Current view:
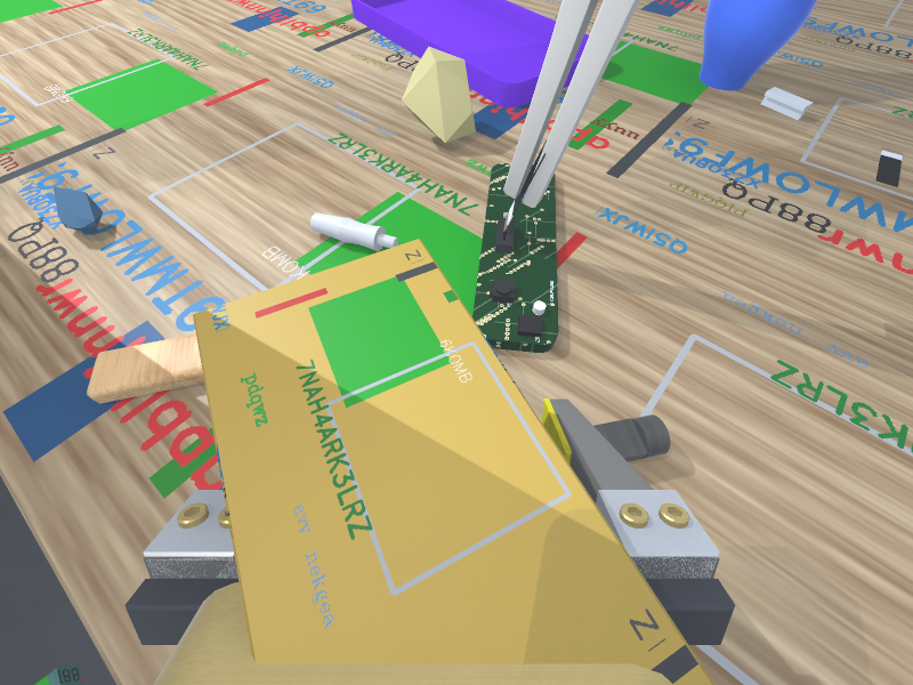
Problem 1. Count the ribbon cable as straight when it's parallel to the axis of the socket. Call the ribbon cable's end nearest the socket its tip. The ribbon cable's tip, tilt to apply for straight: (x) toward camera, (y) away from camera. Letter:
x
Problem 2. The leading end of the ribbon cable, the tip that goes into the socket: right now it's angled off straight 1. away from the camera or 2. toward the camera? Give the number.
1
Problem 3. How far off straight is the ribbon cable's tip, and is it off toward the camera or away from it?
2°, away from the camera
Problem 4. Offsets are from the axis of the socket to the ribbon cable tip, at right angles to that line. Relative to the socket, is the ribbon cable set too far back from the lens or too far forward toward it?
Too far back from the lens, 4 mm.
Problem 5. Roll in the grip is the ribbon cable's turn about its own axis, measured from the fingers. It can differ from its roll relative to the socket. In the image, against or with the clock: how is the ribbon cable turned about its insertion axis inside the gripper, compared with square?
against the clock
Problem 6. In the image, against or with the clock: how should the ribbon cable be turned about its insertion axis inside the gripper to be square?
with the clock
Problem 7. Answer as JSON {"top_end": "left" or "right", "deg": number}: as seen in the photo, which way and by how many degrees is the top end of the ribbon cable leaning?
{"top_end": "right", "deg": 17}
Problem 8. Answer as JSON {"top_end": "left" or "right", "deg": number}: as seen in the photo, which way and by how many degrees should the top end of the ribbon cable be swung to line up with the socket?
{"top_end": "left", "deg": 17}
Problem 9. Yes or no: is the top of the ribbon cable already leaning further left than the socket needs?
no
